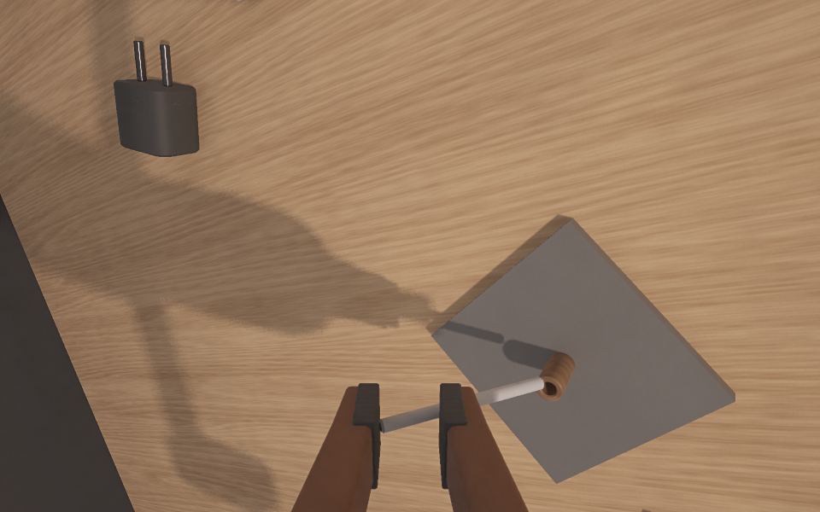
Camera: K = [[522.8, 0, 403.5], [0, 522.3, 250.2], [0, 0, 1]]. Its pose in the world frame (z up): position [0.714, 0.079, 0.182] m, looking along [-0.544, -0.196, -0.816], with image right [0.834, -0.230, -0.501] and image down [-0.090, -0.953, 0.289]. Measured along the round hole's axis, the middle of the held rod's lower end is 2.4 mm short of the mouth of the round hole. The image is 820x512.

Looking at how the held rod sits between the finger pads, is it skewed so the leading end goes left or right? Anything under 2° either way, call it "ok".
Right

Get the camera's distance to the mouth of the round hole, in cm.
19.3 cm

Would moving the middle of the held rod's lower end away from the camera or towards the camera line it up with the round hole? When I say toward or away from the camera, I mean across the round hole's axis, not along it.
Away

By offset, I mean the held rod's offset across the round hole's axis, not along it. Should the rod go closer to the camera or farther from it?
Farther

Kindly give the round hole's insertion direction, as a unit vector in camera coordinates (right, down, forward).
[0.50, -0.29, 0.82]

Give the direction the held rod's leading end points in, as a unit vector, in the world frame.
[0.58, -0.15, -0.80]

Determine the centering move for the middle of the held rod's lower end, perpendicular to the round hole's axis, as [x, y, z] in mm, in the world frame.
[1.0, -3.9, 0.0]

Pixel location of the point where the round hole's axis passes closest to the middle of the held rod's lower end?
(546, 393)

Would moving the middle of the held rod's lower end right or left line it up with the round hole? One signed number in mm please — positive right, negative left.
3

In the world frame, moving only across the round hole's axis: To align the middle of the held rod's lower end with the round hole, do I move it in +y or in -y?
-y

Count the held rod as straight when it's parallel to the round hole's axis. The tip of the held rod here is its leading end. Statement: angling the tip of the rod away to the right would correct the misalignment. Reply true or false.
false

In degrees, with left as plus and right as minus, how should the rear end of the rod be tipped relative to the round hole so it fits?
-35°

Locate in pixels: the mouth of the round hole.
(548, 389)

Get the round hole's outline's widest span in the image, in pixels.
16

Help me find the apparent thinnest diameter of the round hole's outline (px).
12

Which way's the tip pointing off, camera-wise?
Toward the camera.

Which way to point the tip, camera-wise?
Away from the camera.

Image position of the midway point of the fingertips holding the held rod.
(409, 414)

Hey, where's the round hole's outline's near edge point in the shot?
(551, 383)

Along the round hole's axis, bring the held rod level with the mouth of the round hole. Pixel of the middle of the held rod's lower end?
(543, 379)

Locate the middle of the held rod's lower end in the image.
(541, 382)
